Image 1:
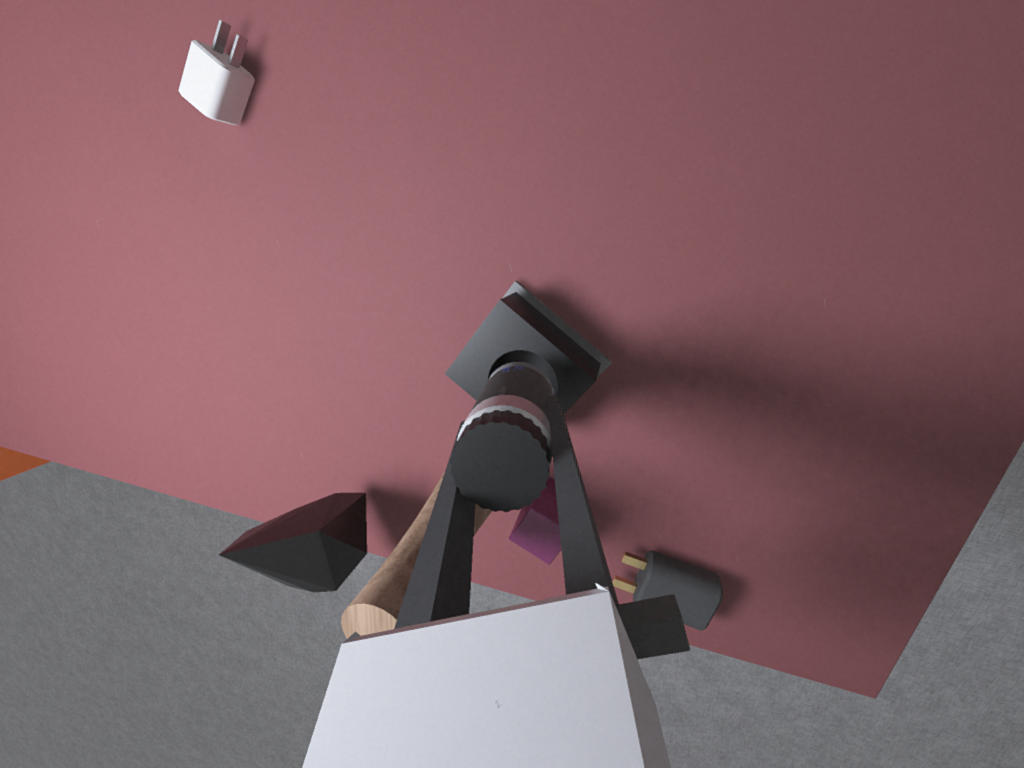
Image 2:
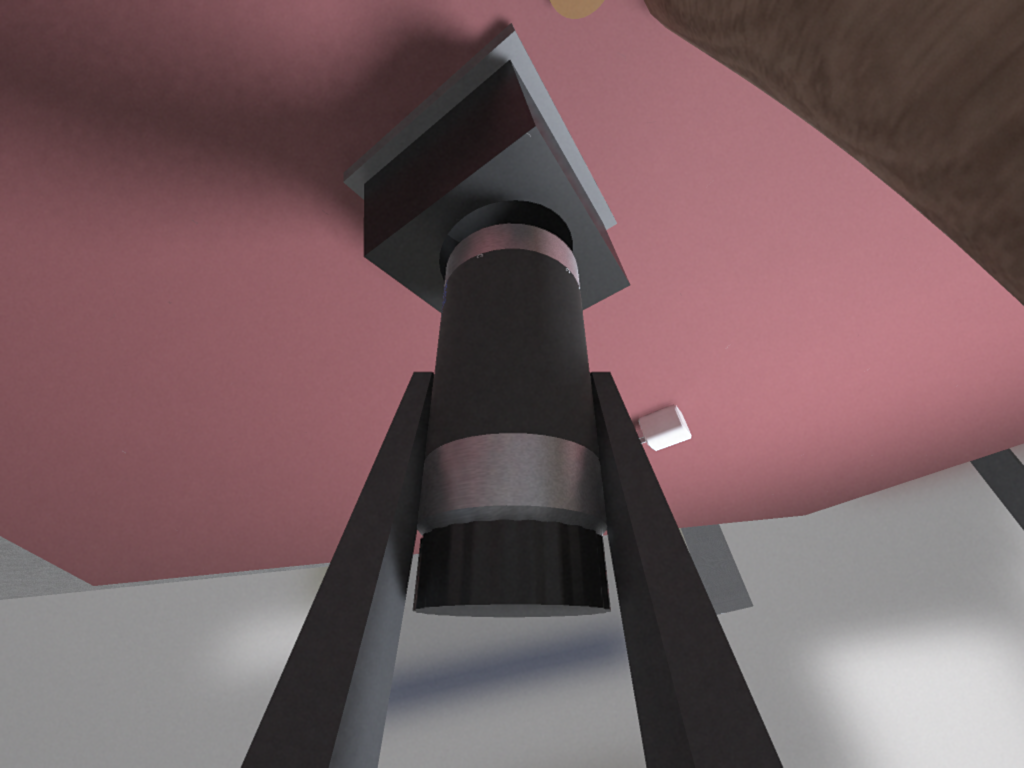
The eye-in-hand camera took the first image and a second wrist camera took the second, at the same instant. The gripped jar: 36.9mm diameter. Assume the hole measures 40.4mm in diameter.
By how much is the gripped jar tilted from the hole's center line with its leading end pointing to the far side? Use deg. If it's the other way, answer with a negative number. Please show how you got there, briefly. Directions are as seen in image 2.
If it were straight, the gripped jar would be seen about 45° from end-on
It's seen about 44° from end-on
Its rear end leans 45 - 44 = 1° to the near side, so its leading end points to the far side
Final answer: 1
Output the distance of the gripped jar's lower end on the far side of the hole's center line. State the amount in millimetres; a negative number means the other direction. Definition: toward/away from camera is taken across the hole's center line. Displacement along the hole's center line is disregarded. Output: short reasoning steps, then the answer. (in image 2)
Image 2: leading end at [511, 273], hole at [507, 260]
Image 1: leading end at [519, 394], hole at [522, 385]
Let g be the gap along the axis, d the offset away from image 2's camera, and s the offset to the right in image 2
s ≈ 0.5 mm
In image 2 it looks 3.9 mm out along the axis: 0.69 g + 0.73 d = 3.9
In image 1 it looks 1.9 mm across the axis (right is positive): -0.9 d - 0.44 s = 1.9
Solving: g = 8.1 mm, d = -2.4 mm
Final answer: -2.4
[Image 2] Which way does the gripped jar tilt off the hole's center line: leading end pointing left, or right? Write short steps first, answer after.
Leading end at [511, 273]
50 mm back along its center line: [511, 434]
If it were straight, that would be at [551, 431]
The difference has a component of 38.3 px left
At about 4.47 px/mm, that's 38.3 / 4.47 = 8.6 mm
Its rear end leans asin(8.6 / 50) = 10° that way, so its leading end points right
Final answer: Right
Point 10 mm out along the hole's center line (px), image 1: [517, 391]
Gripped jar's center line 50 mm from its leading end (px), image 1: [509, 429]
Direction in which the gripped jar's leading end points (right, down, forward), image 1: [0.10, -0.28, 0.95]
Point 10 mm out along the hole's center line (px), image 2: [513, 284]
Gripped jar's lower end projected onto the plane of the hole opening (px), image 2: [507, 254]
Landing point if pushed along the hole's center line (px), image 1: [523, 389]
